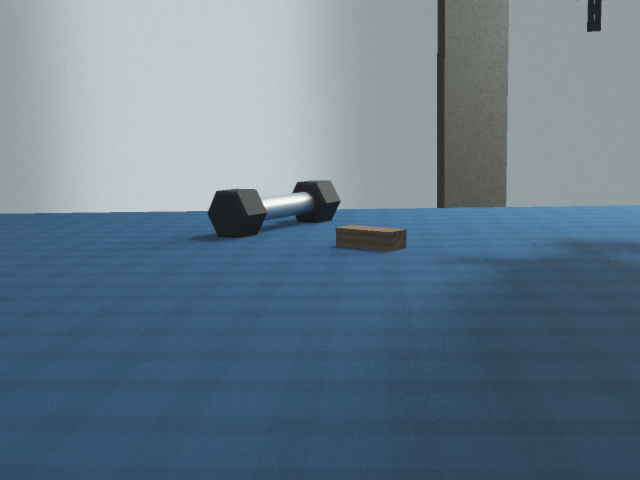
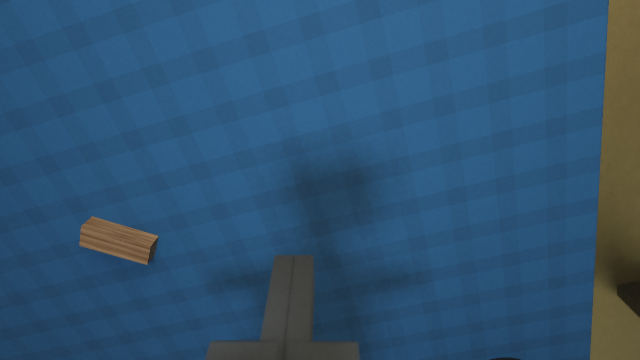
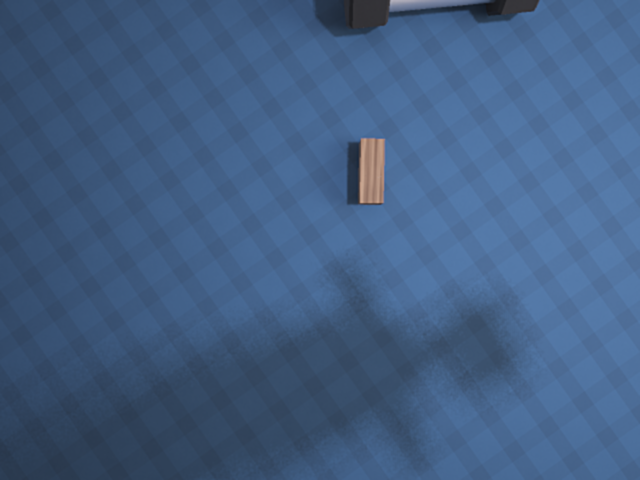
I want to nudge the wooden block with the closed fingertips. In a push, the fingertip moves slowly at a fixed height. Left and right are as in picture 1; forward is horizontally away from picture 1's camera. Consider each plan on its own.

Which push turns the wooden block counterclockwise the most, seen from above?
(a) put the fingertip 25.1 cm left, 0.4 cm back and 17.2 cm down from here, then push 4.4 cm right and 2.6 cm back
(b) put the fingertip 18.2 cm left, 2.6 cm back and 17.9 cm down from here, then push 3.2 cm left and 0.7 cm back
(b)
